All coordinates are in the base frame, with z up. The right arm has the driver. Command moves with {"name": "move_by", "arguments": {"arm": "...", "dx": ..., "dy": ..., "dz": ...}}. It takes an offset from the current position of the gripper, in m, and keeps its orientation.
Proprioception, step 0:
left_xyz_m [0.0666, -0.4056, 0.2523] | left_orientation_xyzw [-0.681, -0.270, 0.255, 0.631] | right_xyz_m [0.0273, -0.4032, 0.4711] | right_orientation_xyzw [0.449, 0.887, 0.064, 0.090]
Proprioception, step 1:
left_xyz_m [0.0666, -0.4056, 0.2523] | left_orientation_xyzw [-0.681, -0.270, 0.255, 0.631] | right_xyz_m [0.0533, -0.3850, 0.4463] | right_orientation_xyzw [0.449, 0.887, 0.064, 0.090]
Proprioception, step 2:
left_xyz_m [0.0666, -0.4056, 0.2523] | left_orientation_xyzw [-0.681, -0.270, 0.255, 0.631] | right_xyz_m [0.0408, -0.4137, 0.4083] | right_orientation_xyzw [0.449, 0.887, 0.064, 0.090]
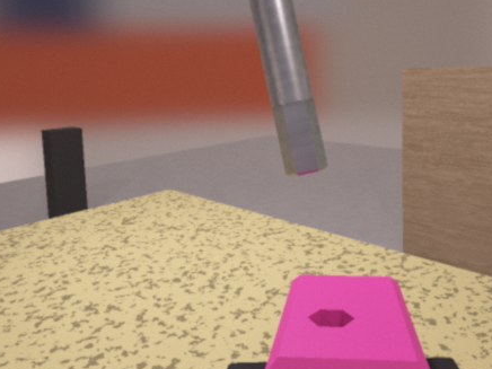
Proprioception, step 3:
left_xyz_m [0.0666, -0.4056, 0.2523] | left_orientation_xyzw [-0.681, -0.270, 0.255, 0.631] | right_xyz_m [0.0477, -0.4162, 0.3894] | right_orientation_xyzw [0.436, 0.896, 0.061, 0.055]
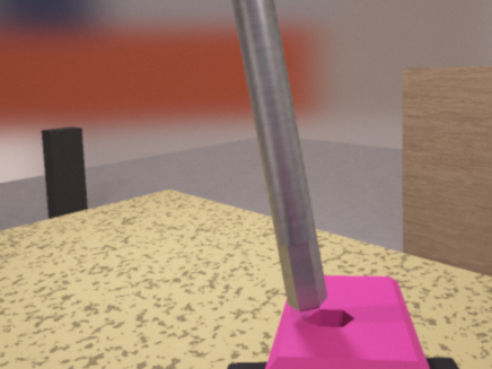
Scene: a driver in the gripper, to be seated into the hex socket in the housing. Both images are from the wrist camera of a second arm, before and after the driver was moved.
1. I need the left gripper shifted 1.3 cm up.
{"name": "move_by", "arguments": {"arm": "left", "dx": 0.0000, "dy": 0.0000, "dz": 0.0130}}
